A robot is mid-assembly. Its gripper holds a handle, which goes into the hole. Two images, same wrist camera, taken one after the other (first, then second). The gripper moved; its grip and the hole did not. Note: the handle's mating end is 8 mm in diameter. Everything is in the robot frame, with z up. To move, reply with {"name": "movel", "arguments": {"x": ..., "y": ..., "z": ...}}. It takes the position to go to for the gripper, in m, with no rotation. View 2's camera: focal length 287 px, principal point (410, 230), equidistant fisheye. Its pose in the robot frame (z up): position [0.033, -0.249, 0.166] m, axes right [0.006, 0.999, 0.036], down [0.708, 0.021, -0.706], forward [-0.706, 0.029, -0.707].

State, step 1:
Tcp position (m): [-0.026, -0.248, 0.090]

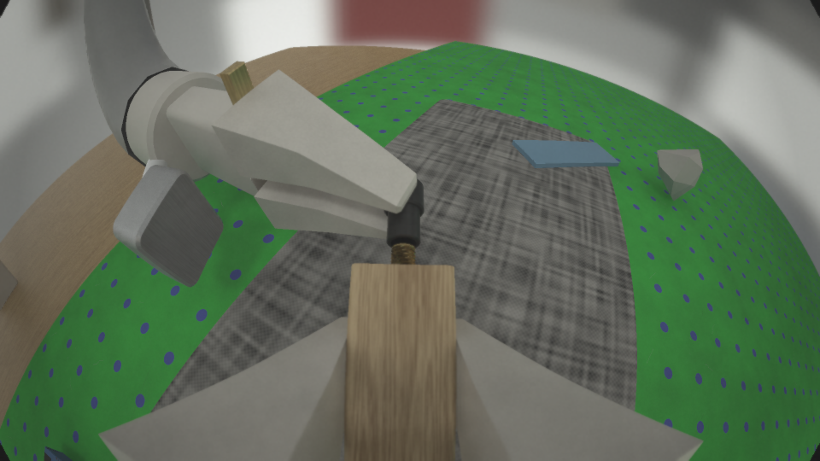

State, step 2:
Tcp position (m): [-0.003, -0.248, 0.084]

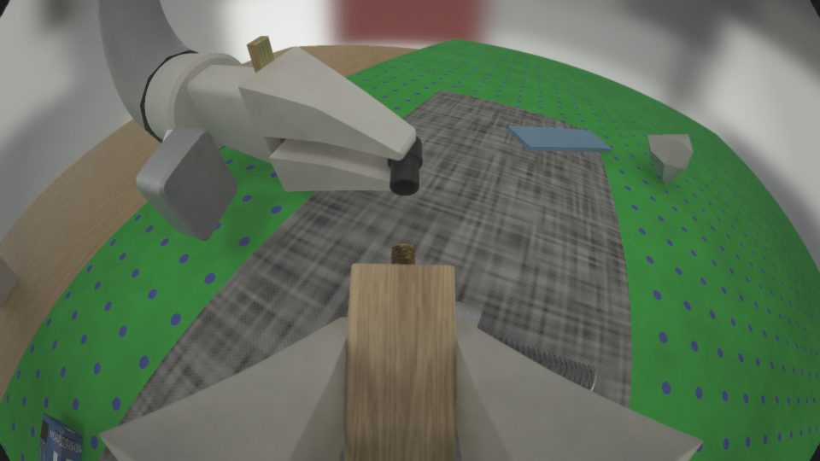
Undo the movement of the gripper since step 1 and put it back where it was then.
{"name": "movel", "arguments": {"x": -0.026, "y": -0.248, "z": 0.090}}
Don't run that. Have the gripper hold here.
{"name": "movel", "arguments": {"x": -0.003, "y": -0.248, "z": 0.084}}
